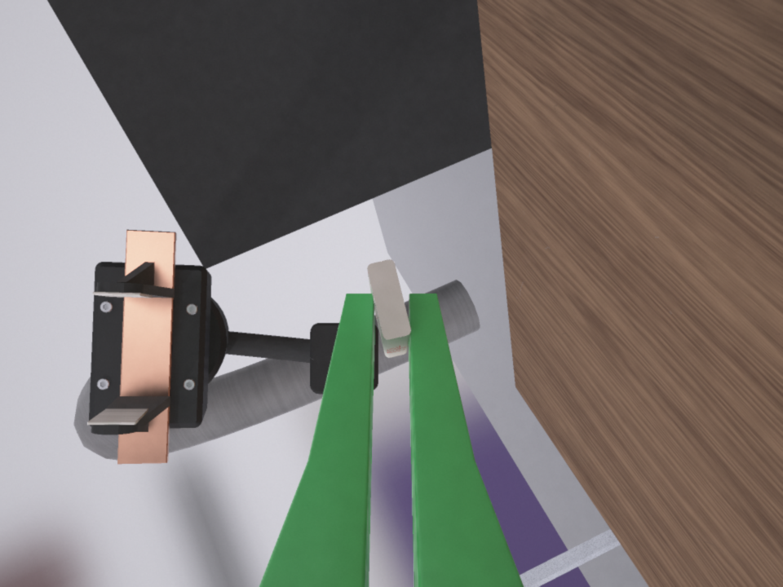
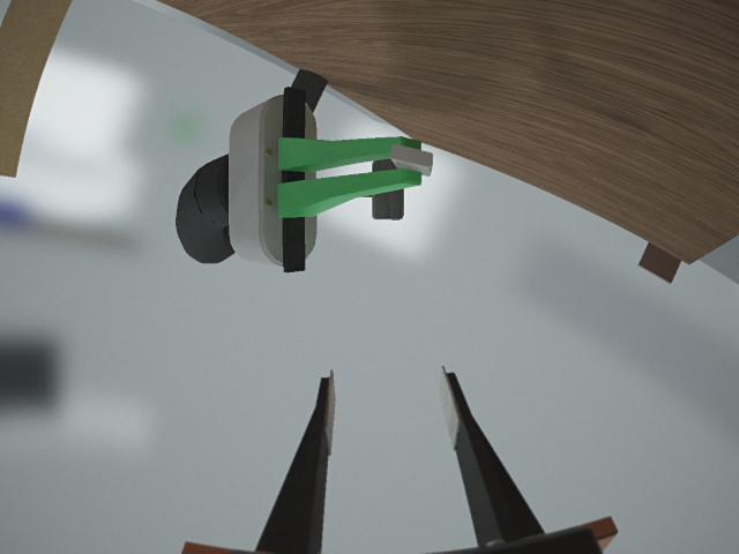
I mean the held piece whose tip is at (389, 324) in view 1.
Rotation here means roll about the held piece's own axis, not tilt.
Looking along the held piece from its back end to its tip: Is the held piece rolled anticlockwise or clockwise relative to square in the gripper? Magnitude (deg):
Anticlockwise, 13 degrees
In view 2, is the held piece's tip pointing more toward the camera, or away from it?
Toward
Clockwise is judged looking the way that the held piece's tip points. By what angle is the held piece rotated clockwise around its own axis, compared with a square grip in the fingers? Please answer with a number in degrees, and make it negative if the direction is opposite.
-13
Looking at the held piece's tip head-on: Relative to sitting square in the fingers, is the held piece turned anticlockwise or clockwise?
Clockwise
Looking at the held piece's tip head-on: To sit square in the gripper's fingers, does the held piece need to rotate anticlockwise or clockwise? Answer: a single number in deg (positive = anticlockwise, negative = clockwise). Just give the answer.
13
